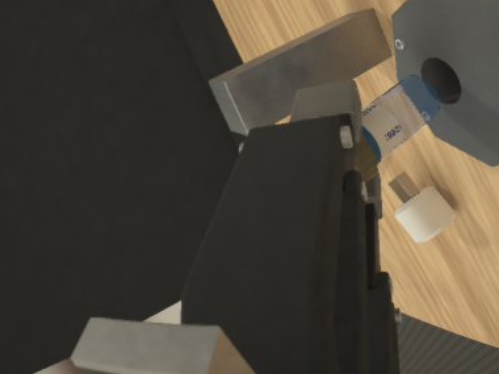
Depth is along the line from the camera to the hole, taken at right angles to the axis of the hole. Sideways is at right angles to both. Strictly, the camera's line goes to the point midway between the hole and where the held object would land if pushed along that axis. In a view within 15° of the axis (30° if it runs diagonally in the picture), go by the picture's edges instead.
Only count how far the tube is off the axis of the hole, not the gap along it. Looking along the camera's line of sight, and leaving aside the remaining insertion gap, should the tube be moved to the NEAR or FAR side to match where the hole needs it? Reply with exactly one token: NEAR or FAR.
NEAR
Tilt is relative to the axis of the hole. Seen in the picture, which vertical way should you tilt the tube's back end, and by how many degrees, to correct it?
Up, 3.4°
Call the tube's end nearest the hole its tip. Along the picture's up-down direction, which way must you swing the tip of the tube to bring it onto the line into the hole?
Downward
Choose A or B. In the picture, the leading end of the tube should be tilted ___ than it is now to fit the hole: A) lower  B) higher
A
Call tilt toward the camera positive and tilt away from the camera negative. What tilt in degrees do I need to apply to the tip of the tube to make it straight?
+4.0°
